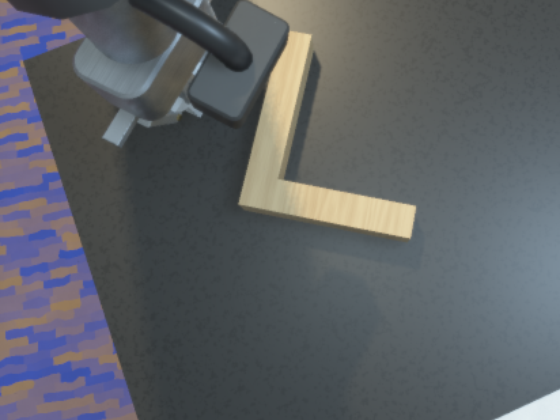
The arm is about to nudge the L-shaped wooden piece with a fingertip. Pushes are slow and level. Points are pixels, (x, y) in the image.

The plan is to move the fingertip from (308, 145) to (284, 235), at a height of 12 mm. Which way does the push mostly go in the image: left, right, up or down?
down

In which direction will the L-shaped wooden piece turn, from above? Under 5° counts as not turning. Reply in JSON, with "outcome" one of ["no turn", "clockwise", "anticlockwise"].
{"outcome": "no turn"}
